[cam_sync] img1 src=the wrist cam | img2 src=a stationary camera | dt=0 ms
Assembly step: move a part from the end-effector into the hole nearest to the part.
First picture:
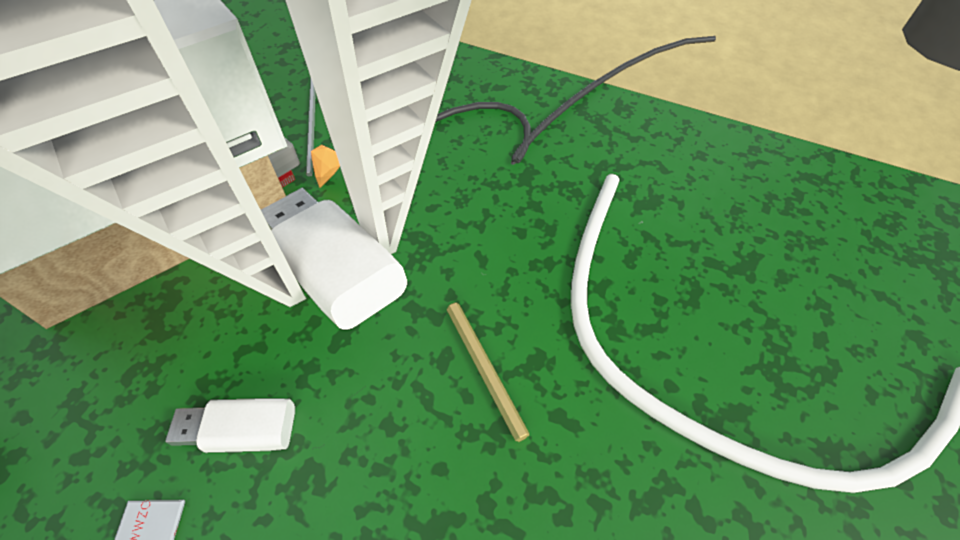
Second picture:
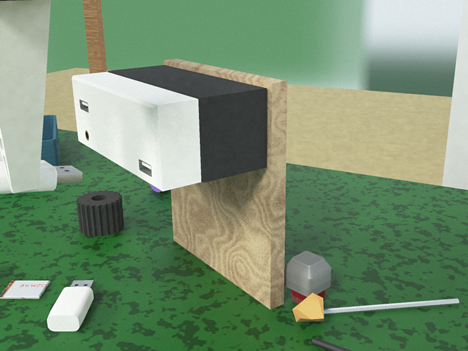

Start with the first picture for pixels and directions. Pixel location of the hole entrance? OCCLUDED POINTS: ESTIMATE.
(236, 147)

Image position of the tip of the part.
(283, 206)

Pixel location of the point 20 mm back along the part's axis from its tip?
(321, 245)

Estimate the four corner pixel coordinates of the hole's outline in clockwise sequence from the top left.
(210, 149), (255, 130), (261, 144), (218, 163)

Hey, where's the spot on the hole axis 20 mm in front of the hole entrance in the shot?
(266, 188)

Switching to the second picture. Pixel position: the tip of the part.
(76, 173)

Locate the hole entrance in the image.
(145, 167)

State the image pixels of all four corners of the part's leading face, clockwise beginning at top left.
(71, 165), (83, 172), (82, 182), (71, 175)

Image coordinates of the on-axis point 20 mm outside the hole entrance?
(104, 176)

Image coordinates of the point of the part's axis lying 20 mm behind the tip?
(30, 175)

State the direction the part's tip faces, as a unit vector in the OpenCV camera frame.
[0.78, -0.05, 0.63]

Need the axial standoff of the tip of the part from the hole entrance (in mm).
32.3

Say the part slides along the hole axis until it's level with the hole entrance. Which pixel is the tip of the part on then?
(144, 159)

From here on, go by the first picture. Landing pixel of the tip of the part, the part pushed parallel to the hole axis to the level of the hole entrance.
(232, 135)

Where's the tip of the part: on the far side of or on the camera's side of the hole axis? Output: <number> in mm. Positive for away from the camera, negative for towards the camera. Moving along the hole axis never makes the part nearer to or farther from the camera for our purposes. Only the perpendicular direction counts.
-3.8

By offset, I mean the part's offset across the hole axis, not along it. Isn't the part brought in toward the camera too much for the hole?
Yes

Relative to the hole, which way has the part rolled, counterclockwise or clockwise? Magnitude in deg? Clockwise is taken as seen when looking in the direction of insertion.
0°

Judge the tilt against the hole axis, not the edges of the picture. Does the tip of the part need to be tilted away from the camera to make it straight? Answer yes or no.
no

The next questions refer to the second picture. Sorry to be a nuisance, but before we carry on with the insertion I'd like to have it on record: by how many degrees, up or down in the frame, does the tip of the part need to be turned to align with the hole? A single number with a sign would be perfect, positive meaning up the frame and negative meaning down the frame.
+8°

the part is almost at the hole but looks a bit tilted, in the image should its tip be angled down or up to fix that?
its tip should be angled up.
